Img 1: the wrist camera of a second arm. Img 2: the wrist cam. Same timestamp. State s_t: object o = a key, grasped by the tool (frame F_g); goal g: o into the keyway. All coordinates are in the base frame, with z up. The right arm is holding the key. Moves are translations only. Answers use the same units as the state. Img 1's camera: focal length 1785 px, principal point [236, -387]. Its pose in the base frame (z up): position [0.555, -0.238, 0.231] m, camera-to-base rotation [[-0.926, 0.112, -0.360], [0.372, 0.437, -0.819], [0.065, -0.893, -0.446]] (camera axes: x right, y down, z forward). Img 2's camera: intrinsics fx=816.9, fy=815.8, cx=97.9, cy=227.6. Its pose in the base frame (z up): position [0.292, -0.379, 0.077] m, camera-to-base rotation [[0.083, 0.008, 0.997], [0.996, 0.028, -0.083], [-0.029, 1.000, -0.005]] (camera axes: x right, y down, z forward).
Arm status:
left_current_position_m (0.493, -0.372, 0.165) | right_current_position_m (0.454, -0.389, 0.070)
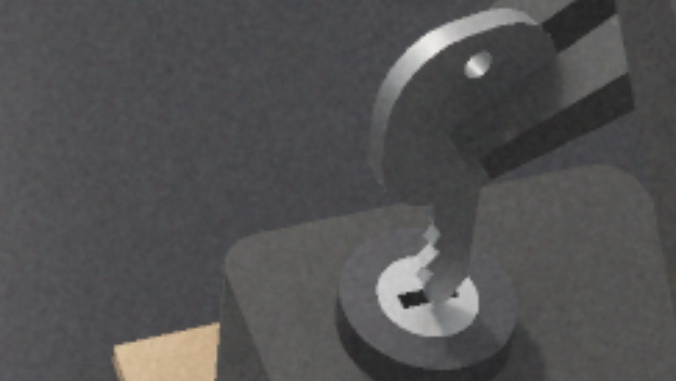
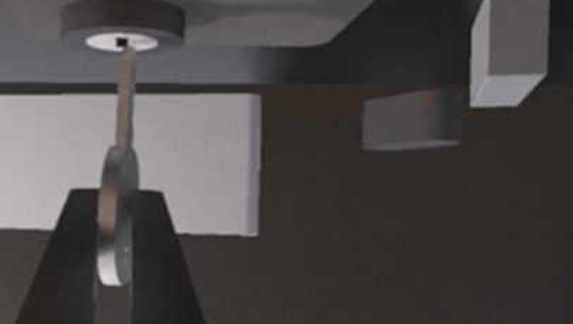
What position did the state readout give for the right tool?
(0.454, -0.389, 0.070)
